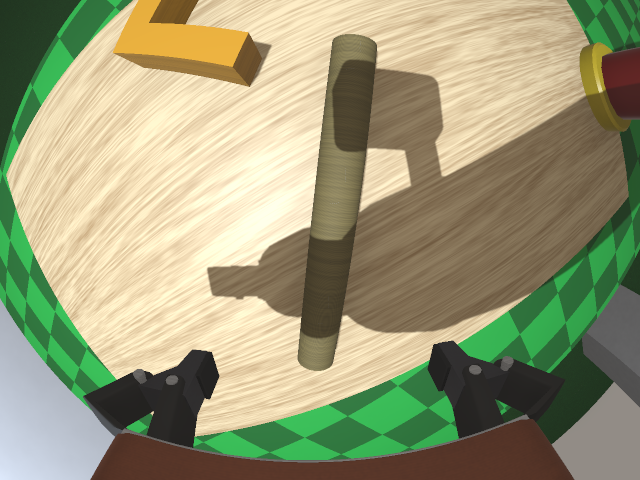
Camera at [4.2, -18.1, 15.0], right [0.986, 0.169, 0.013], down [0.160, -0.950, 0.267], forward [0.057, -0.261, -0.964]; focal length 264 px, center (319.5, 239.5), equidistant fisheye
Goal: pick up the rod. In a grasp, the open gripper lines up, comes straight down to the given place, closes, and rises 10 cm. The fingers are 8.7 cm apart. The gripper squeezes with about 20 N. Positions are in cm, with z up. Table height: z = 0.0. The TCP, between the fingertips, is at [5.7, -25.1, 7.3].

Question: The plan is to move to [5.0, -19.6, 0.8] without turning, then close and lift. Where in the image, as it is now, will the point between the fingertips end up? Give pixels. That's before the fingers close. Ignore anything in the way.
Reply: [326, 199]

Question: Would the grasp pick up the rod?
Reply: Yes.

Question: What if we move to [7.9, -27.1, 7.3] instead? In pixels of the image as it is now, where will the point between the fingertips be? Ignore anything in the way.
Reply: [364, 401]

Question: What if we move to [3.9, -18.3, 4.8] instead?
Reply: [307, 173]
